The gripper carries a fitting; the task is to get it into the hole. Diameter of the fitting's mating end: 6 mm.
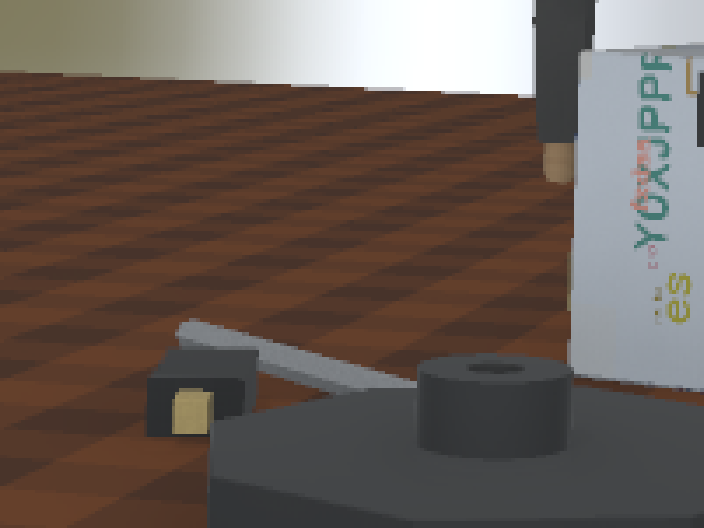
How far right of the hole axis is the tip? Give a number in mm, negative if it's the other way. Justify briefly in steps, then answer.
Tip at (559, 181), hole at (495, 367)
Gap along the axis ≈ 10.6 mm
Pushed straight in, it lands at (557, 242)
Its miss has a component of 56.1 px right
Scale that way ≈ 6.59 px/mm
Offset = 56.1 / 6.59 = 8.5 mm
Final answer: 8.5

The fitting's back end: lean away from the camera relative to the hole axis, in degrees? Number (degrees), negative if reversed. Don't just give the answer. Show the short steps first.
If it were straight, the fitting would be seen about 84° from end-on
It's seen about 86° from end-on
Its back end leans 86 - 84 = 2° away from the camera, so its tip points toward the camera
Final answer: 2

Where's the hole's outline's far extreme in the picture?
(496, 362)

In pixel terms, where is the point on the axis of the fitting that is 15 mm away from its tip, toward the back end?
(562, 96)

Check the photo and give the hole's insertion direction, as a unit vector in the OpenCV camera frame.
[-0.03, 1.00, -0.09]

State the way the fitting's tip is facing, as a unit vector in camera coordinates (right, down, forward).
[-0.02, 0.99, -0.13]
